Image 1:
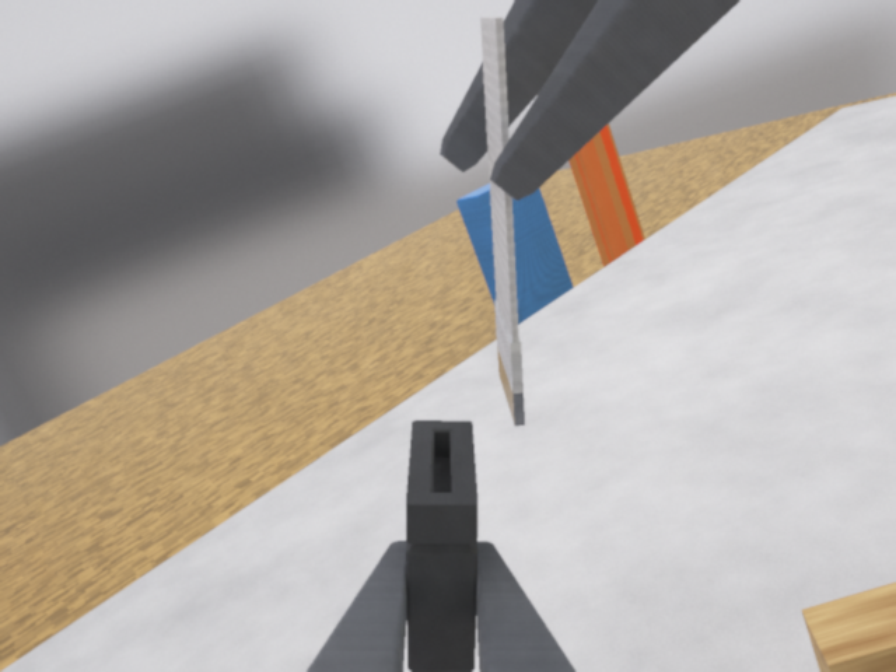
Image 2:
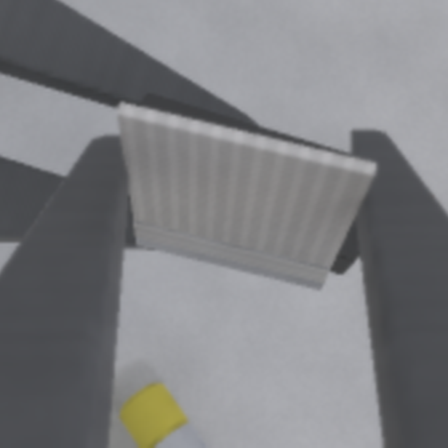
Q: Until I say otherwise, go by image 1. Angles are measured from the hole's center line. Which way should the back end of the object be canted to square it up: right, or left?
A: It should be canted right.

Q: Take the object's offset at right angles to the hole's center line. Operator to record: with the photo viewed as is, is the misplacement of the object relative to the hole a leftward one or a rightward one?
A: Rightward

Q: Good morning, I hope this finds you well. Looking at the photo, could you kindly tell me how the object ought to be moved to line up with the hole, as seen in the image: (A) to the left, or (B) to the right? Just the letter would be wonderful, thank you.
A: A

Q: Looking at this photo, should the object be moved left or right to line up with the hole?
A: It should be moved left.

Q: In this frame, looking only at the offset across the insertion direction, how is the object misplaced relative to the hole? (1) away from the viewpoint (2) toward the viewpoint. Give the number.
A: 1

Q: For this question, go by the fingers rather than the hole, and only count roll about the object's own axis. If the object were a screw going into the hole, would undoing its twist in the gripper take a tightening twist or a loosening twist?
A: It would take a loosening twist of 14 degrees.

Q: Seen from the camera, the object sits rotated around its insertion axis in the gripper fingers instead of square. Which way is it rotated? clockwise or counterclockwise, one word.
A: clockwise

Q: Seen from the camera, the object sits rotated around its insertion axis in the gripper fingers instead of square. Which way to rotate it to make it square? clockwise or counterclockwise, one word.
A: counterclockwise

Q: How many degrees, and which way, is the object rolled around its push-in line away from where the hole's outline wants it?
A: 3° counterclockwise.

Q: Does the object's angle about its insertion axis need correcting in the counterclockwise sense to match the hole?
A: No.

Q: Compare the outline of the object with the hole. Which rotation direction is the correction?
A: Clockwise
